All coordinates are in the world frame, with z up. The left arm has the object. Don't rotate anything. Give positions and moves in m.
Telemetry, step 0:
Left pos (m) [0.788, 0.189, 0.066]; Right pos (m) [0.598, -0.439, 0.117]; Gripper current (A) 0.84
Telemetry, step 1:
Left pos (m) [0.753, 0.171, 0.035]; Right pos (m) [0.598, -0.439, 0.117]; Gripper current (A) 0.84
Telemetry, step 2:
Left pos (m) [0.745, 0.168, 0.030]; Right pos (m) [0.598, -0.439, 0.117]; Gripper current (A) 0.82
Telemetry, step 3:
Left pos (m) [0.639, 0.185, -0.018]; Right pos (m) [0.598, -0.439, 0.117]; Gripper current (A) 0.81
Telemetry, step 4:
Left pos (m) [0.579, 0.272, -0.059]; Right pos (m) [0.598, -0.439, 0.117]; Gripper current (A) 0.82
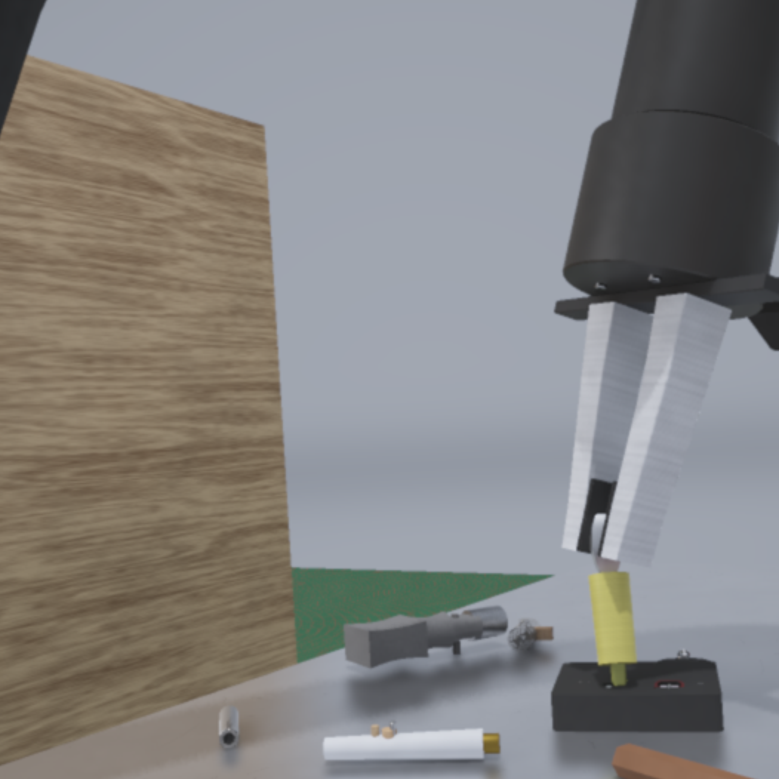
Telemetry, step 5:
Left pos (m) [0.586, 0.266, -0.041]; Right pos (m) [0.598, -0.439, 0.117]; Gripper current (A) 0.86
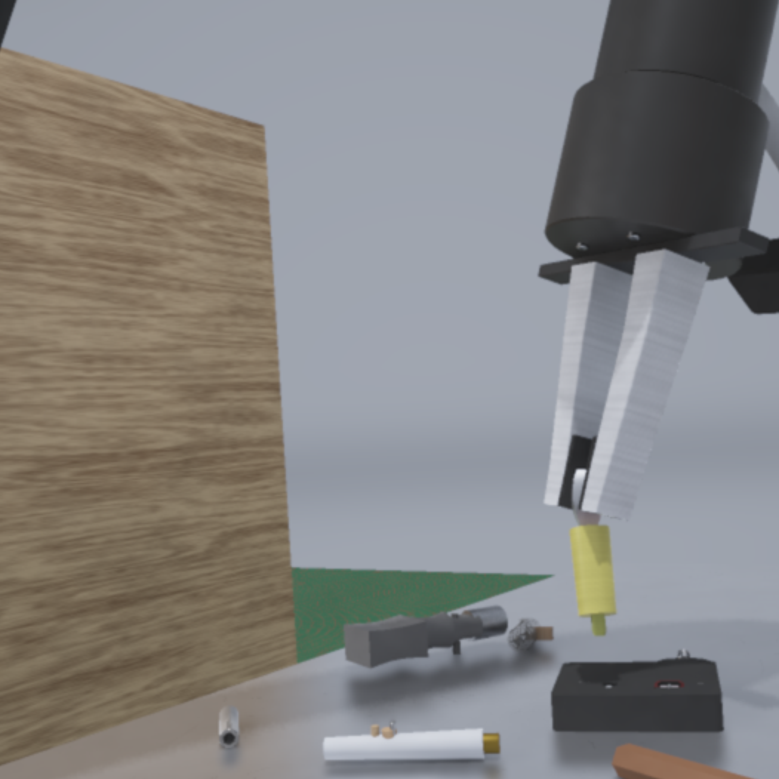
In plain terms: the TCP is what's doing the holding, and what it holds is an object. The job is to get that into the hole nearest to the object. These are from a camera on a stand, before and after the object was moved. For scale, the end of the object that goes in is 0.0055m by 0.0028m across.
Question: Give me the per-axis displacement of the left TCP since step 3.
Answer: [-0.053, 0.081, -0.023]
